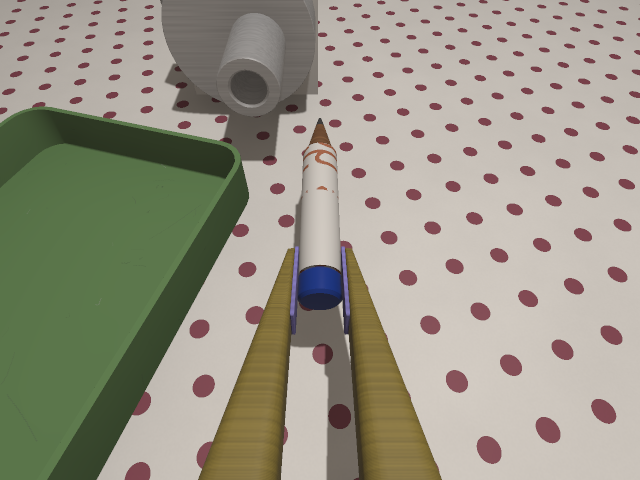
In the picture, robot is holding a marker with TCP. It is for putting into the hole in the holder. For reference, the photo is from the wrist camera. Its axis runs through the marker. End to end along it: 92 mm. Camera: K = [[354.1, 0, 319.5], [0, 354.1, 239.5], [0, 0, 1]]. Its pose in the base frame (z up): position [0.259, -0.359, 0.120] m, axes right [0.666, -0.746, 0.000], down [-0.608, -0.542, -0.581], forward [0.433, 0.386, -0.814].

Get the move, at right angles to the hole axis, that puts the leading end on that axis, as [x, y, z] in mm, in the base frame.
[-20.9, 23.5, 12.1]
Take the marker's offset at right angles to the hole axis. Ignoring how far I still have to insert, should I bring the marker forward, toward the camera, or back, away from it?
I should bring it forward.
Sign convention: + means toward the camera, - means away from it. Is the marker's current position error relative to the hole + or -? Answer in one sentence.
The error is -.
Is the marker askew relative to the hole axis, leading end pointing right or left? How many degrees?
0.0°
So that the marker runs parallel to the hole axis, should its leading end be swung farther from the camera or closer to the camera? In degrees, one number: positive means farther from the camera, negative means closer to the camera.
0.0
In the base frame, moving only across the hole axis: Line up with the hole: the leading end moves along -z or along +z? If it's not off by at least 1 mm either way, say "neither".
+z
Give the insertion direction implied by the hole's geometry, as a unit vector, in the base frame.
[0.75, 0.67, 0.00]
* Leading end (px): (319, 119)
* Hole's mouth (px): (248, 89)
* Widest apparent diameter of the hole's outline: 39 px
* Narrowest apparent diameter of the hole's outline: 32 px
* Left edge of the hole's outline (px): (230, 86)
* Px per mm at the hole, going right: 2.3
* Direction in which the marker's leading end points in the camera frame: [0.00, -0.81, 0.58]
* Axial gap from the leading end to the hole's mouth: 4.3 mm
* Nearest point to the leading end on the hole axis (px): (247, 95)
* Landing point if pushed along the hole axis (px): (319, 113)
